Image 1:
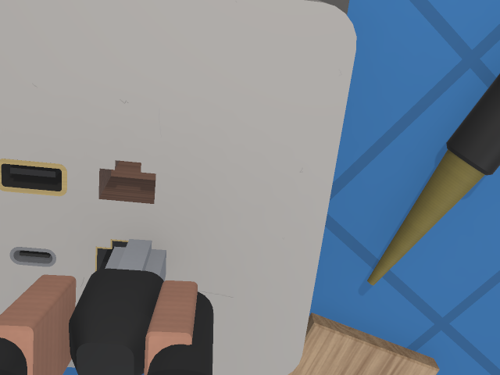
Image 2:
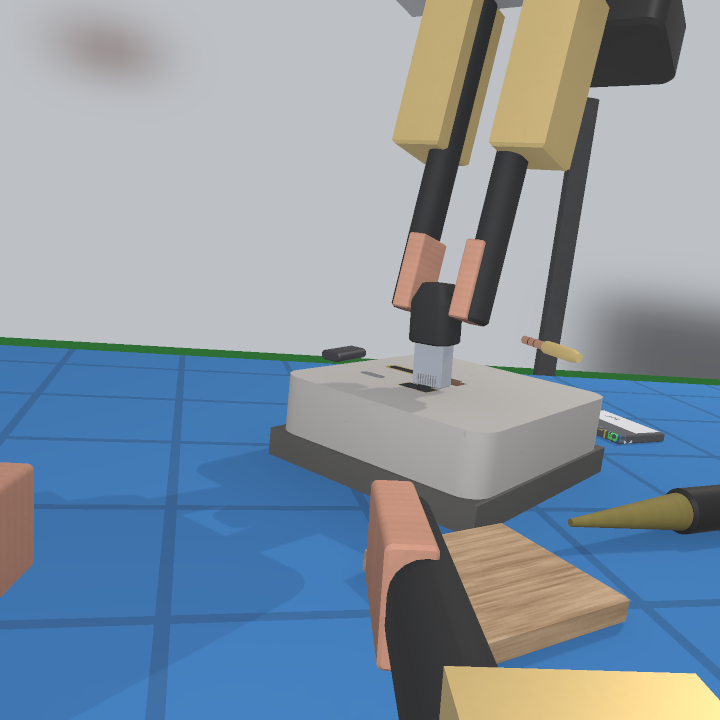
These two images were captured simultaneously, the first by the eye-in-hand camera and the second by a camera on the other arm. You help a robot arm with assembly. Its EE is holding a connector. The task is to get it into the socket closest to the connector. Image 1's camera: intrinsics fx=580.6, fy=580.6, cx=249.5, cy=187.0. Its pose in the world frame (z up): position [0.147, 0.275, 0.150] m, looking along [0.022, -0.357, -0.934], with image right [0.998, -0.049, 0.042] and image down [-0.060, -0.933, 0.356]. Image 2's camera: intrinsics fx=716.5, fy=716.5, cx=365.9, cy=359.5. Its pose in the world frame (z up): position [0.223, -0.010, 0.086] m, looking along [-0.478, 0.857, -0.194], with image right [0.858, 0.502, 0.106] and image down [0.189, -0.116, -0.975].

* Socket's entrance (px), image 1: (123, 264)
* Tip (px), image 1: (140, 260)
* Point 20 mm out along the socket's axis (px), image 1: (107, 312)
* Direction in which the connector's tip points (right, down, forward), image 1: [0.00, -0.39, 0.92]
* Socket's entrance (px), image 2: (417, 387)
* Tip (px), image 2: (431, 384)
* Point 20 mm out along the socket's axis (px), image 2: (424, 331)
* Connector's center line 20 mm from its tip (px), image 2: (435, 327)
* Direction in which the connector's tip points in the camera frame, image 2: [-0.05, 0.98, 0.20]
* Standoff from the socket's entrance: 1.7 mm
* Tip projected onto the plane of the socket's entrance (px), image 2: (430, 389)
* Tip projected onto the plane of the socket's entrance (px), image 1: (141, 257)

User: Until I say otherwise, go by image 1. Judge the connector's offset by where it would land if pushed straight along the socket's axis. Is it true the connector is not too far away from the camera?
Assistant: Yes

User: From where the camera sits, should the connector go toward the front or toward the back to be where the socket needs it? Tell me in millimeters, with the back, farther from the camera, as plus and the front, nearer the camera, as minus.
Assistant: +3.1 mm

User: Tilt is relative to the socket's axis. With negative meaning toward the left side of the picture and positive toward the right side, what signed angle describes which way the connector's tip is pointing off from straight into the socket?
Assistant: +1.5°

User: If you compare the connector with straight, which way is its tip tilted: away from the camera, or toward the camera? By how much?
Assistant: Toward the camera, 2.8 degrees

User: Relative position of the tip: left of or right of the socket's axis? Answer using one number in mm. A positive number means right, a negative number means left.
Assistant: 3.4

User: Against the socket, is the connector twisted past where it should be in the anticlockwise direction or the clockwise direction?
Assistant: anticlockwise
